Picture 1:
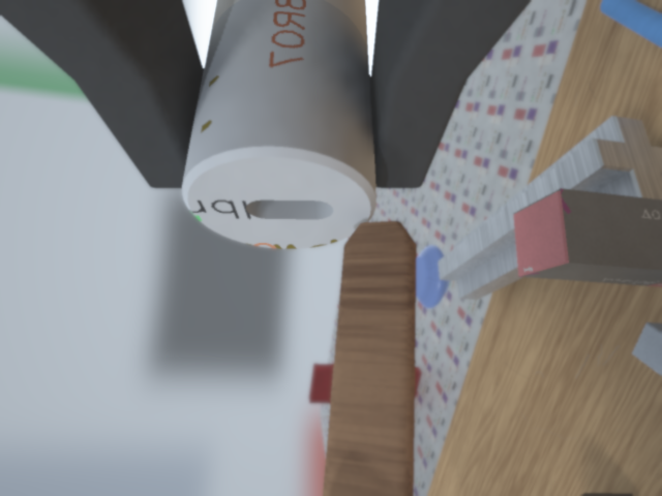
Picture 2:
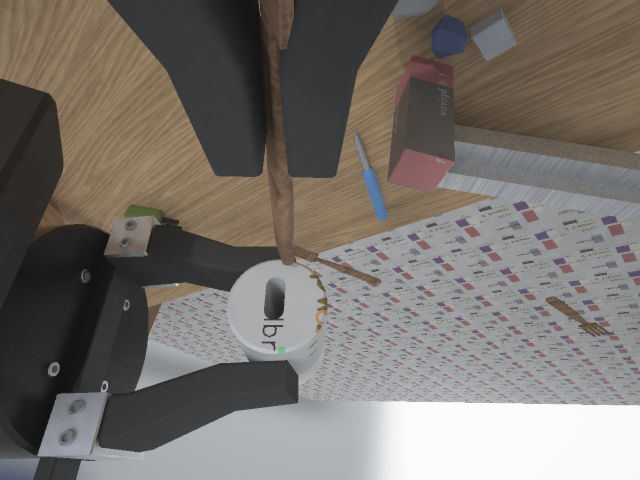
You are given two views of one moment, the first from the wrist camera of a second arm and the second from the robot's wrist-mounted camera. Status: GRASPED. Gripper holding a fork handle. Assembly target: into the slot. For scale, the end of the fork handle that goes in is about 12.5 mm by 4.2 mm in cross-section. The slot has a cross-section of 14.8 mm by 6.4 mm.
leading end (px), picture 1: [380, 224]
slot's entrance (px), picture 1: [290, 210]
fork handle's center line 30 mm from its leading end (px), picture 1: [371, 408]
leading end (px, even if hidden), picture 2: [284, 253]
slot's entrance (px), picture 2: [274, 297]
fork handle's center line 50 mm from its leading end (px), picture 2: [279, 161]
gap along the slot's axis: 1.3 mm
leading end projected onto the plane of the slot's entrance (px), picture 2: [285, 255]
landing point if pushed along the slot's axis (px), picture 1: [380, 218]
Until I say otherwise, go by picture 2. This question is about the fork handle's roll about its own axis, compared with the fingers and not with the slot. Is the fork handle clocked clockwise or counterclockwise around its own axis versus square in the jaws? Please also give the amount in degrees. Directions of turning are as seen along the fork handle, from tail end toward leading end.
counterclockwise, 19°
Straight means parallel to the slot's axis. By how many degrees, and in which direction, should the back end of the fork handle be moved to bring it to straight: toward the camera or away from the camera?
5°, away from the camera
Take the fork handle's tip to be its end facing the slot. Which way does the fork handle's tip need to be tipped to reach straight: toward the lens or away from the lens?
Toward the lens, by 5°.
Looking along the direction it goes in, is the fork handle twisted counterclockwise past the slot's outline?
Yes.
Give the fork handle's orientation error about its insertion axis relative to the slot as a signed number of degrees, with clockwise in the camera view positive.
-19°
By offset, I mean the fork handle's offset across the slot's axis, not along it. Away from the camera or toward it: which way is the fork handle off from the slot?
away
